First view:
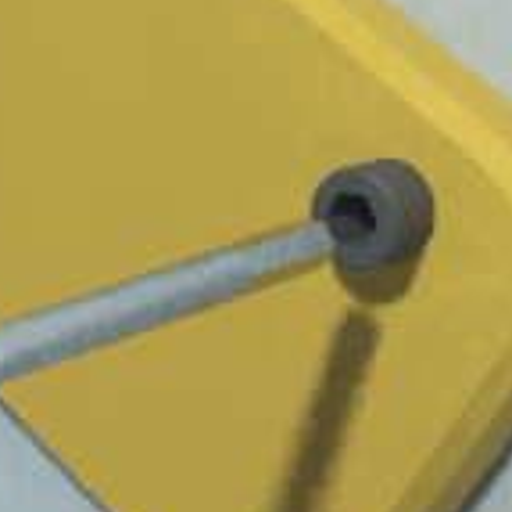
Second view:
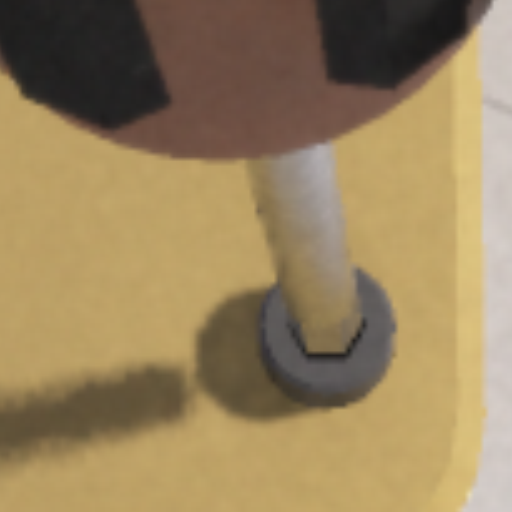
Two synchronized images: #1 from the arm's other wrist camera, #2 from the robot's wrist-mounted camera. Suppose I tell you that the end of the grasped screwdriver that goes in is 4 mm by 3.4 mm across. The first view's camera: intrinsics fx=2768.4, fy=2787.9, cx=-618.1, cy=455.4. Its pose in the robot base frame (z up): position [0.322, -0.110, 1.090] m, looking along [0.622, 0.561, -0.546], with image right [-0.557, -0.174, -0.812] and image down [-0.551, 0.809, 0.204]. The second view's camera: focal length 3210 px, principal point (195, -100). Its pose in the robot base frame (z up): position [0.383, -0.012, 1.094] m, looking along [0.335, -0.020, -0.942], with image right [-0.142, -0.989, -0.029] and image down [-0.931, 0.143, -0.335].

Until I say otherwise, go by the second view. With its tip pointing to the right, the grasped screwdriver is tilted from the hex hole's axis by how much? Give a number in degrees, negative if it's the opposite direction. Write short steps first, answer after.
Tip at (326, 324)
50 mm back along its center line: (277, 109)
If it were straight, that would be at (337, 71)
The difference has a component of 60.2 px to the left
At about 24.43 px/mm, that's 60.2 / 24.43 = 2.5 mm
Its tail end leans asin(2.5 / 50) = 3° that way, so its tip points to the right
=> 3

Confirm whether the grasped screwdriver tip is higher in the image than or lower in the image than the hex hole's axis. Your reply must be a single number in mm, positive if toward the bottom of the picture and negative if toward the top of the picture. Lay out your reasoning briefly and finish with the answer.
Tip at (326, 324), hex hole at (326, 325)
Gap along the axis ≈ 5.6 mm
Pushed straight in, it lands at (325, 344)
Its miss has a component of 19.1 px toward the bottom of the picture
Scale that way ≈ 17.05 px/mm
Offset = 19.1 / 17.05 = 1.1 mm
=> 1.1

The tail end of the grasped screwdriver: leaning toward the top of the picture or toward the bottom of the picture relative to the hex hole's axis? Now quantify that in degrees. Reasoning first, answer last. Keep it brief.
Tip at (326, 324)
50 mm back along its center line: (277, 109)
If it were straight, that would be at (337, 71)
The difference has a component of 36.8 px toward the bottom of the picture
At about 23.27 px/mm, that's 36.8 / 23.27 = 1.6 mm
Its tail end leans asin(1.6 / 50) = 2° that way, so its tip points toward the top of the picture
=> Down, 2°
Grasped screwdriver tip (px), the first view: (314, 242)
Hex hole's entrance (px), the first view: (351, 220)
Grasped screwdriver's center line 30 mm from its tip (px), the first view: (40, 339)
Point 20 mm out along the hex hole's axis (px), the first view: (177, 264)
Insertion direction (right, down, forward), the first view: [0.81, -0.20, 0.55]
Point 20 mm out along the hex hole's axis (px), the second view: (330, 244)
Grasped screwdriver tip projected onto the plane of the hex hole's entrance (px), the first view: (361, 230)

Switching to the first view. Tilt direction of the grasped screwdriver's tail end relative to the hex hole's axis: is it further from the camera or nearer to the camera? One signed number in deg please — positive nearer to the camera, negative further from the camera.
-1

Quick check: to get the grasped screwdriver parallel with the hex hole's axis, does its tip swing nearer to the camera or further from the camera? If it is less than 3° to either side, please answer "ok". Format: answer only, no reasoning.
ok

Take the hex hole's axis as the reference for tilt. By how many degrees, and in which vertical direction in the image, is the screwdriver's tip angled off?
3° up

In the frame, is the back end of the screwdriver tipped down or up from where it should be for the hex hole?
down
